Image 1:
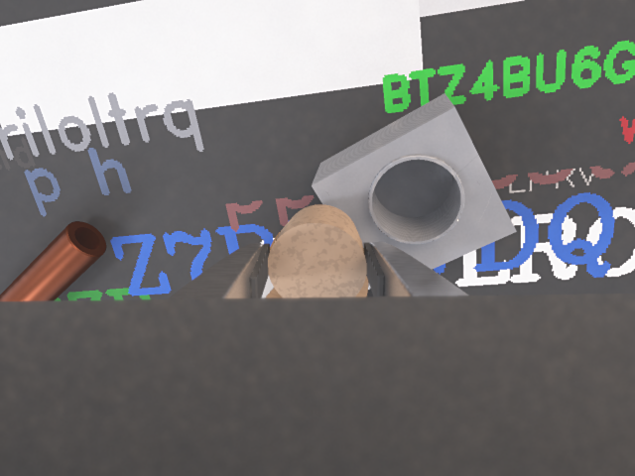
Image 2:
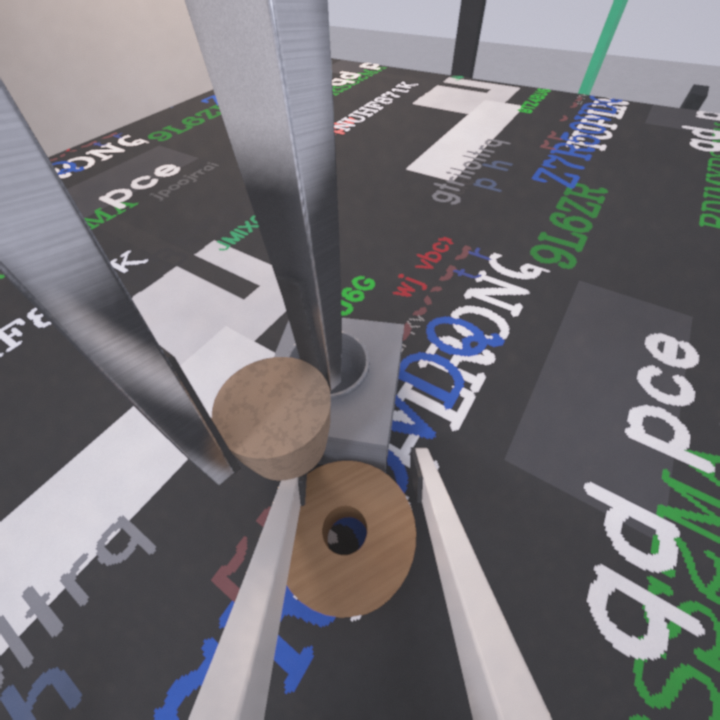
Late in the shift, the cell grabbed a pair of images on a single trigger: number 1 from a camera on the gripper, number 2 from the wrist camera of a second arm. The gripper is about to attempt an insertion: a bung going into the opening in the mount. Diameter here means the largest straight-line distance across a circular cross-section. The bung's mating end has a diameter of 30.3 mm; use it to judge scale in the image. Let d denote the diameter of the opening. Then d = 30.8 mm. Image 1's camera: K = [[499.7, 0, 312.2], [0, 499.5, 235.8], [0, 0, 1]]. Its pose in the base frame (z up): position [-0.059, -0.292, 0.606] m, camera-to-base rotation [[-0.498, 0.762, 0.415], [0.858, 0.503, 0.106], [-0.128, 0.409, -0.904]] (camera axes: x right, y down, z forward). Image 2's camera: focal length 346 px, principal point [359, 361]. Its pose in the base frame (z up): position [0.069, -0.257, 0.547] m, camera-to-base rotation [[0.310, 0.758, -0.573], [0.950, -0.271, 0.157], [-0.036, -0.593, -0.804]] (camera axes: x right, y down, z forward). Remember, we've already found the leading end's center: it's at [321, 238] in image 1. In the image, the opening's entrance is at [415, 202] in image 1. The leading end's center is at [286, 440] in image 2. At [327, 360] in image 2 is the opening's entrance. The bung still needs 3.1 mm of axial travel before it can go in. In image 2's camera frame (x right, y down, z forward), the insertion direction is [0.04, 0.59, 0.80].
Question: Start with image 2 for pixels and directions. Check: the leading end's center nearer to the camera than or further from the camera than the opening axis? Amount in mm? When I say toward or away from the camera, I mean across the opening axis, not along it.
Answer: 28.6 mm nearer
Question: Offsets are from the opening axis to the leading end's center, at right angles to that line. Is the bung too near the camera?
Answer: Yes
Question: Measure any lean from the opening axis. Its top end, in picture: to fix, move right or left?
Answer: left
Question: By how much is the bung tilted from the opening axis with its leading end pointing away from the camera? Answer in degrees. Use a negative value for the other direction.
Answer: -1
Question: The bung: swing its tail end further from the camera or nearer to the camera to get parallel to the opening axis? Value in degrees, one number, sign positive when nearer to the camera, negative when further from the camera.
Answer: +1
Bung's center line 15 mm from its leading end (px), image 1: [318, 256]
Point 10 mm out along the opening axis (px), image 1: [417, 212]
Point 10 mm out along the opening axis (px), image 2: [324, 344]
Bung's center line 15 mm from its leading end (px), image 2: [277, 417]
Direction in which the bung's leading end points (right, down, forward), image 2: [0.00, 0.62, 0.78]
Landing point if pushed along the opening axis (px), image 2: [288, 443]
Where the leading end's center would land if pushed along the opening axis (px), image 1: [322, 234]
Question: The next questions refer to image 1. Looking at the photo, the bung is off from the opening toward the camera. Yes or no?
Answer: No
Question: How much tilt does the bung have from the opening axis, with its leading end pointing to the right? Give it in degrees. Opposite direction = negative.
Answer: -3
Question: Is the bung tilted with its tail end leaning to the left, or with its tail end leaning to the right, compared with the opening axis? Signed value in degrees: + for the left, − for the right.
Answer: -3
